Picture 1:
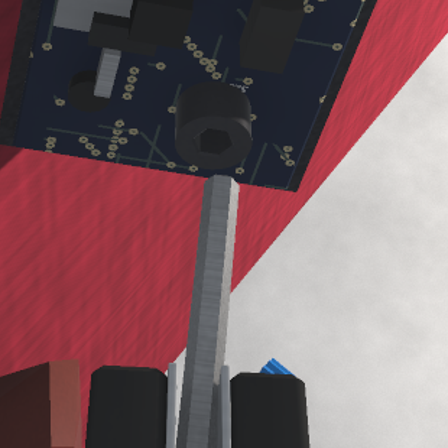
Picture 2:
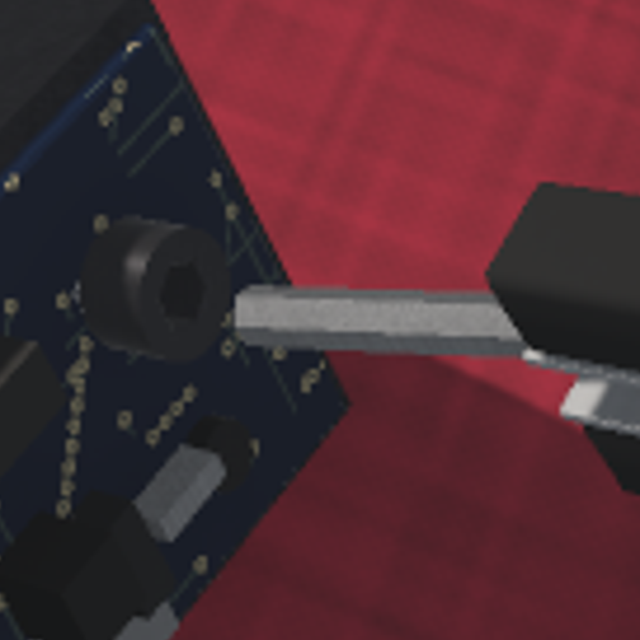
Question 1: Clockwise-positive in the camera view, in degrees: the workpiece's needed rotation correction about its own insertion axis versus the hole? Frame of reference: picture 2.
9°
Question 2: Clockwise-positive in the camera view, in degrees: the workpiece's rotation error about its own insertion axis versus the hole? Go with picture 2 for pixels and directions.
-9°
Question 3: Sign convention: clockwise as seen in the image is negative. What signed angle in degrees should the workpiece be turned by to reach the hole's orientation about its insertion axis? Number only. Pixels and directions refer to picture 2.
-9
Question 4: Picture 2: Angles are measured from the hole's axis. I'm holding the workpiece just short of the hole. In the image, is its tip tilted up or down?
Down
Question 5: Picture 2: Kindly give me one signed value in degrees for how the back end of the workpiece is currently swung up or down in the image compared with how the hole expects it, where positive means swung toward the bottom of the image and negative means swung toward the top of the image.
-8°
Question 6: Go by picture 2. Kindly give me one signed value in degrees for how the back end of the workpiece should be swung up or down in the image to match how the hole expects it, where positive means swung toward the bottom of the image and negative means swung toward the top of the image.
+8°
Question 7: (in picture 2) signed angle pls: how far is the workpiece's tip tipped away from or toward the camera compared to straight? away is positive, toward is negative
-11°
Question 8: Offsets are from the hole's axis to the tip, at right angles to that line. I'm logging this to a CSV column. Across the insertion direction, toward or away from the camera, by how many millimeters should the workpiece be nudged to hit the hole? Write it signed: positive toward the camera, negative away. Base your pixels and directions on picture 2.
-1
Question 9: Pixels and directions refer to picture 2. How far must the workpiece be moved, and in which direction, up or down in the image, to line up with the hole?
1 mm up
